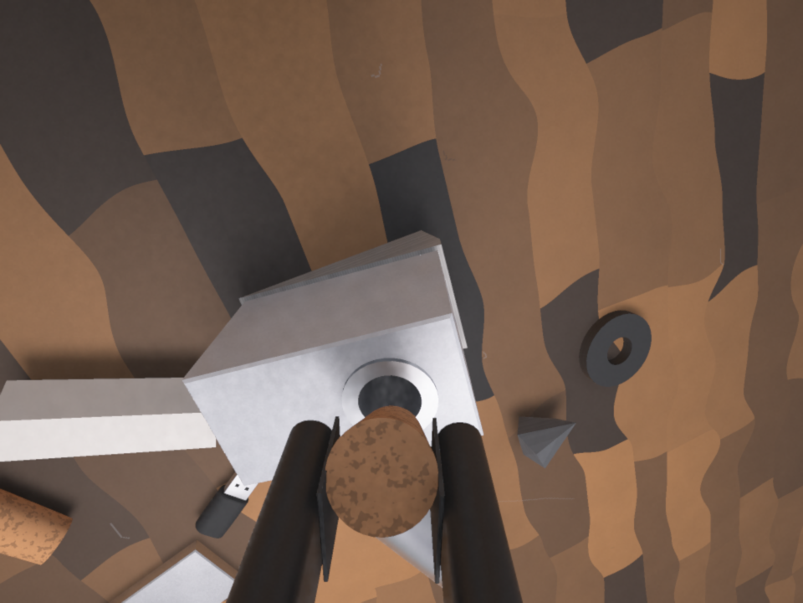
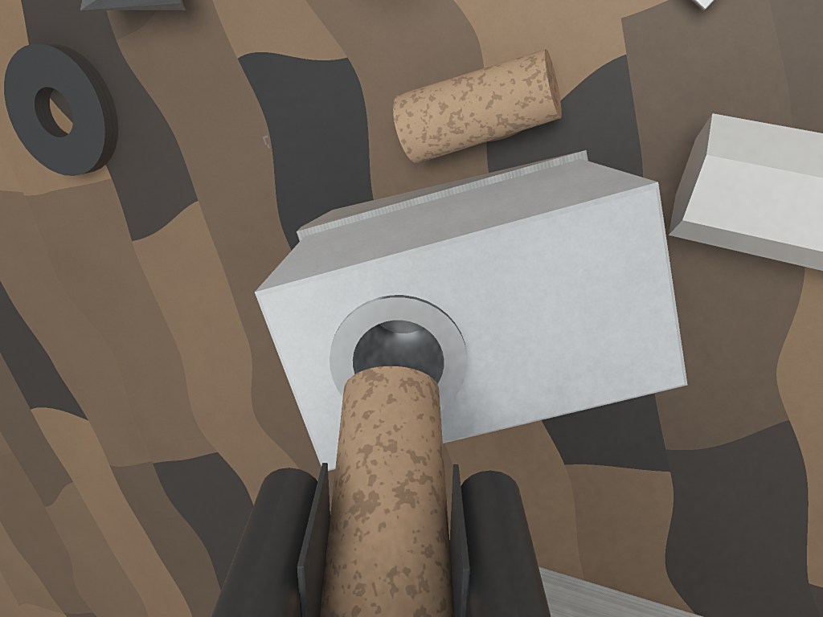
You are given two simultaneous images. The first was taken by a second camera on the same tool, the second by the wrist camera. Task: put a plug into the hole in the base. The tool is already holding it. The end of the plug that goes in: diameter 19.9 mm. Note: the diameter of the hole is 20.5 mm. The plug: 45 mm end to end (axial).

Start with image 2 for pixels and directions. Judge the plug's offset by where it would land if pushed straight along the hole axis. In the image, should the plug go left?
No
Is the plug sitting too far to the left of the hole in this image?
Yes
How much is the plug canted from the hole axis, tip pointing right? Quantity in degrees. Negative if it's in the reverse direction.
-3
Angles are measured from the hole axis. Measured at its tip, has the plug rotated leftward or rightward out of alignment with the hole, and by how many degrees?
Leftward, 3°
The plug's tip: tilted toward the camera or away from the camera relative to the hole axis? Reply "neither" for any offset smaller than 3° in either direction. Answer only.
Toward
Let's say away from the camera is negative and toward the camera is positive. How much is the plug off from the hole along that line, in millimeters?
+1 mm
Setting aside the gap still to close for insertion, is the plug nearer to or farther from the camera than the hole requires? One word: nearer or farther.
nearer
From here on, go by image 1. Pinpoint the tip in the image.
[391, 439]
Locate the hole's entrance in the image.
[389, 402]
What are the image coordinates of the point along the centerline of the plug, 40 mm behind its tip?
[382, 470]
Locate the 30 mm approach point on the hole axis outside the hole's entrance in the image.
[386, 475]
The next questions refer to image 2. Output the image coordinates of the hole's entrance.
[398, 363]
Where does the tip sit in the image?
[391, 391]
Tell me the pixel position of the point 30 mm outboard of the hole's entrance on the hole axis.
[393, 433]
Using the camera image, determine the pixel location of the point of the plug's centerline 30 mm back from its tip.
[388, 550]
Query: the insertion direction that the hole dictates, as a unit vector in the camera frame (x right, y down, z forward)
[0.01, -0.32, 0.95]
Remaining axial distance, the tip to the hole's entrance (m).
0.016 m
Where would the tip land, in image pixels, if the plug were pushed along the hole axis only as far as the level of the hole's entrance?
[394, 359]
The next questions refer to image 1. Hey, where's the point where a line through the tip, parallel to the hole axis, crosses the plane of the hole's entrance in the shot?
[392, 404]
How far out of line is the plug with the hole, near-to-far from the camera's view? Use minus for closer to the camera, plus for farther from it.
+1 mm
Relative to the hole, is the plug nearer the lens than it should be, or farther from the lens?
Farther
